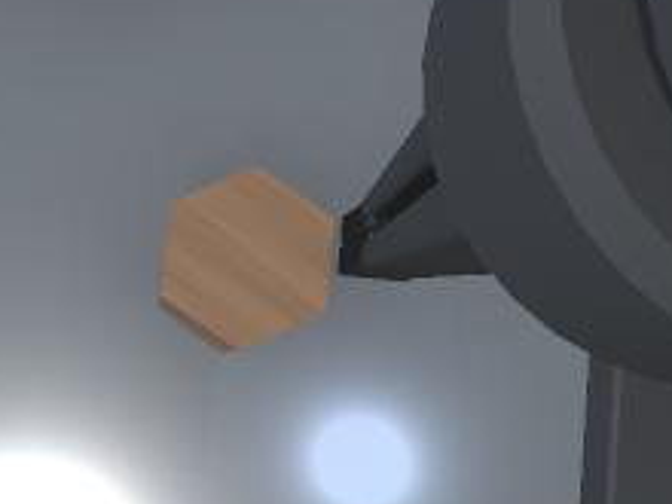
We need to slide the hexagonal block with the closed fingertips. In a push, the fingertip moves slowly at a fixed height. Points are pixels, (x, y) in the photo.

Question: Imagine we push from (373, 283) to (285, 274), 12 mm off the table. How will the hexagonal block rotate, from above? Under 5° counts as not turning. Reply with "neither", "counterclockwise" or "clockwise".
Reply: neither
